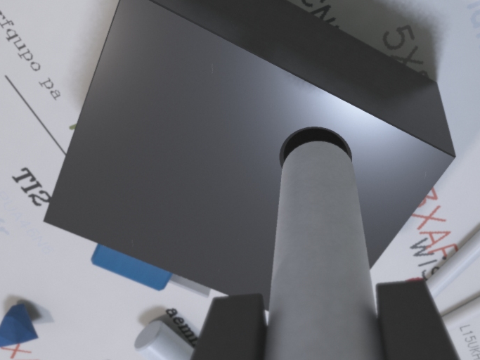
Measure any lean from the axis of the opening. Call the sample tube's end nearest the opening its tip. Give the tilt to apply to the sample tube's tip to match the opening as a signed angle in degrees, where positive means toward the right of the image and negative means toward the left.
+3°

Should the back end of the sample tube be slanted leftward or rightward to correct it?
It should be slanted leftward.

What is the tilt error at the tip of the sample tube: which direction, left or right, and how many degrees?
Left, 3°

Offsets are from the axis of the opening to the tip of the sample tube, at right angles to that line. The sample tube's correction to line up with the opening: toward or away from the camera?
Away

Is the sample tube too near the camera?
Yes

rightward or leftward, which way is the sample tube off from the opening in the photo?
rightward

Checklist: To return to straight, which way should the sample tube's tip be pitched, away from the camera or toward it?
The tip should be pitched 8° toward the camera.

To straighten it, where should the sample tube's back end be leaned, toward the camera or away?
It should be leaned away from the camera.

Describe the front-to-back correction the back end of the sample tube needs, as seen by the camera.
Leaning away from the camera
